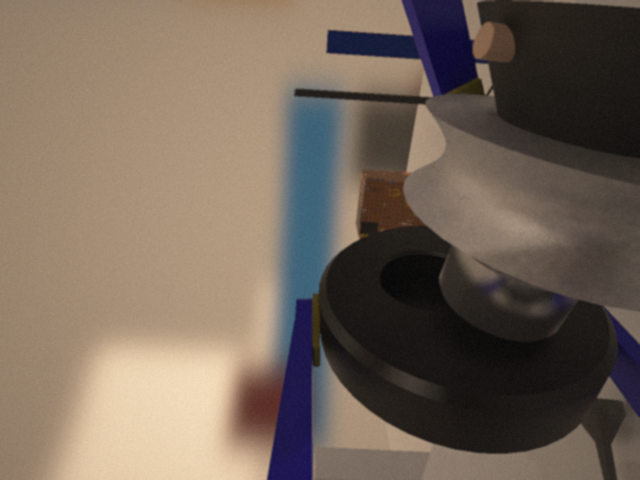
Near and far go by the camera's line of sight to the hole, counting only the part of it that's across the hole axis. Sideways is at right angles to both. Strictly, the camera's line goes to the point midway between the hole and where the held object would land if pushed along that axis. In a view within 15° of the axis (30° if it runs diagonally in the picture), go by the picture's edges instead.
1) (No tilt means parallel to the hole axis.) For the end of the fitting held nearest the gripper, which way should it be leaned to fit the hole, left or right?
left
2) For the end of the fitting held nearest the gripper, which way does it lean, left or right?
right
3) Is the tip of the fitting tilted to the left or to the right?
The tip is tilted to the left.
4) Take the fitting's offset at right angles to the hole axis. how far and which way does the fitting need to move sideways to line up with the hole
16.9 mm left
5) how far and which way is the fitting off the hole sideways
16.9 mm right
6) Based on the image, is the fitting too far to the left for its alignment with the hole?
No
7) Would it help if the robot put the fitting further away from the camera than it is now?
Yes
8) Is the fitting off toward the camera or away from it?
toward
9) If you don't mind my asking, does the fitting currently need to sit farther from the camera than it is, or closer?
farther
